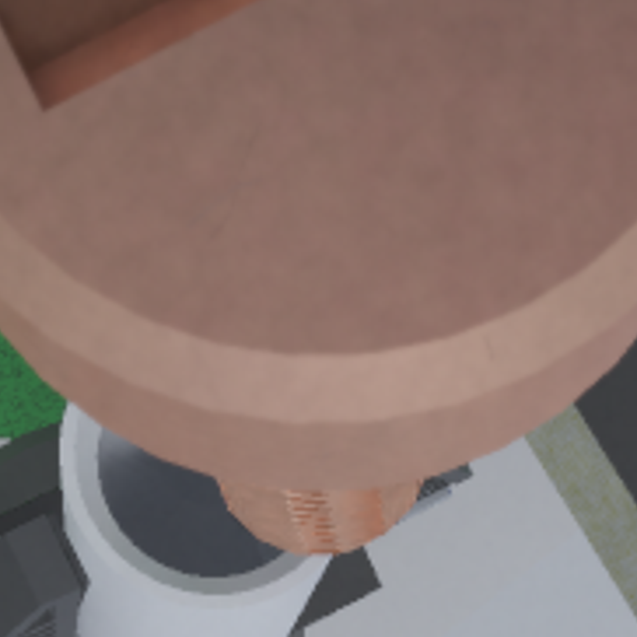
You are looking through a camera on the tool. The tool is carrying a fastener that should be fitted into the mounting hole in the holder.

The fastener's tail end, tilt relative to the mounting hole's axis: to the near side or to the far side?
near side

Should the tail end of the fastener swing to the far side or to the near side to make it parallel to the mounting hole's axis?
far side

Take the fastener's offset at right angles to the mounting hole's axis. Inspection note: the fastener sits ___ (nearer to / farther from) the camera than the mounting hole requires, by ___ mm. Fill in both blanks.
Farther from, 3.7 mm

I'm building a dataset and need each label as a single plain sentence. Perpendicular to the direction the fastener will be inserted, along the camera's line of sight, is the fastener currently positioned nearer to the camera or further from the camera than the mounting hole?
It is positioned further from the camera.

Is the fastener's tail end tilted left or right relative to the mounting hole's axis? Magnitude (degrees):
left, 6°

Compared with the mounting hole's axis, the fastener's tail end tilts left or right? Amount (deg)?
left, 6°

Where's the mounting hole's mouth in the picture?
[212, 457]

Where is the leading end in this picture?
[319, 448]

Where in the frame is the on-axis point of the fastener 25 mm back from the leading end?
[319, 370]

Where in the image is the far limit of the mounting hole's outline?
[247, 349]

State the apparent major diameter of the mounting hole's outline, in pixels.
234 px

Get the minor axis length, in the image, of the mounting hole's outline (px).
223 px

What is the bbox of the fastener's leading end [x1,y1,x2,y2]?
[219, 344, 419, 550]

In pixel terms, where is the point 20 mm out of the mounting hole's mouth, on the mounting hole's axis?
[229, 380]

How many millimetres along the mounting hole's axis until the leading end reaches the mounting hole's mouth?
1.4 mm

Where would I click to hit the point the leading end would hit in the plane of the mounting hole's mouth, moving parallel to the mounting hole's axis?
[317, 452]

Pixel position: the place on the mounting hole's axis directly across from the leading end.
[213, 452]

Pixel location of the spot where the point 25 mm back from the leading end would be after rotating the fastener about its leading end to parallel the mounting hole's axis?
[362, 346]
